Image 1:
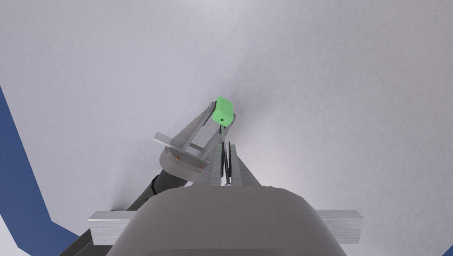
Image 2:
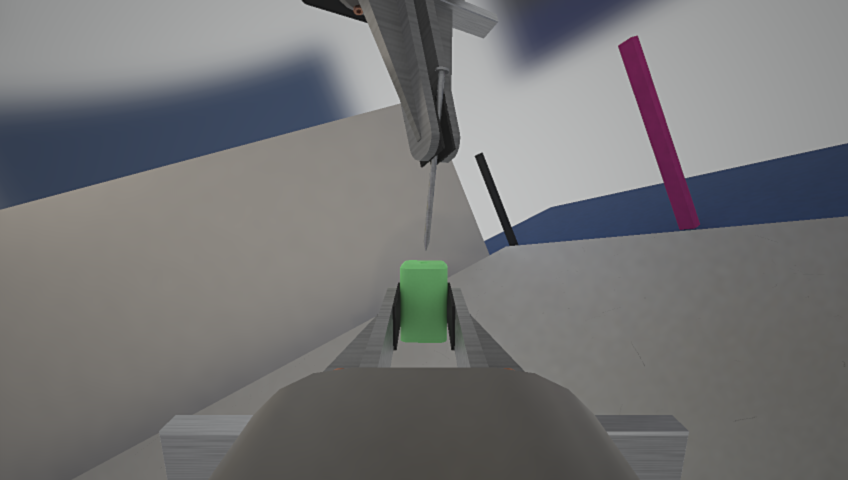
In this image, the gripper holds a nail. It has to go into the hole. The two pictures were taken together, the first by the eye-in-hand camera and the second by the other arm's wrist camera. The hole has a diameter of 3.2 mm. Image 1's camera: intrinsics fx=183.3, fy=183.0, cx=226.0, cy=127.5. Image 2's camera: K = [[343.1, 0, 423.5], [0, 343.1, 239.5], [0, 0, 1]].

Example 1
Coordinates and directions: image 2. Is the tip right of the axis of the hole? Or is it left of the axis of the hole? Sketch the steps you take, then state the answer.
Tip at (425, 250), hole at (423, 262)
Gap along the axis ≈ 5.6 mm
Pushed straight in, it lands at (425, 263)
Its miss has a component of 1.7 px right
Scale that way ≈ 2.21 px/mm
Offset = 1.7 / 2.21 = 0.8 mm
=> right
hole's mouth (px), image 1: (222, 120)
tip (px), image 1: (222, 124)
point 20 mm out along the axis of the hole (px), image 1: (221, 130)
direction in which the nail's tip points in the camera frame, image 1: [-0.08, -0.59, 0.81]
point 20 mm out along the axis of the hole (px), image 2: (424, 218)
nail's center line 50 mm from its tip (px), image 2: (436, 137)
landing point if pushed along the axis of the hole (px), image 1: (222, 121)
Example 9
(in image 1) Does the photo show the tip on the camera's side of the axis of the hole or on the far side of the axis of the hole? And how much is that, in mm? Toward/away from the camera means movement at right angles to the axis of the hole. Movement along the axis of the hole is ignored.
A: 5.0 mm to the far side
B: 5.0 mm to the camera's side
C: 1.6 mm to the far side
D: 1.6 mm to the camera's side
C
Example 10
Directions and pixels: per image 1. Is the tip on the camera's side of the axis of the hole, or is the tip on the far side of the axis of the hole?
far side
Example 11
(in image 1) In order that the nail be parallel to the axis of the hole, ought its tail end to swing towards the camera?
yes
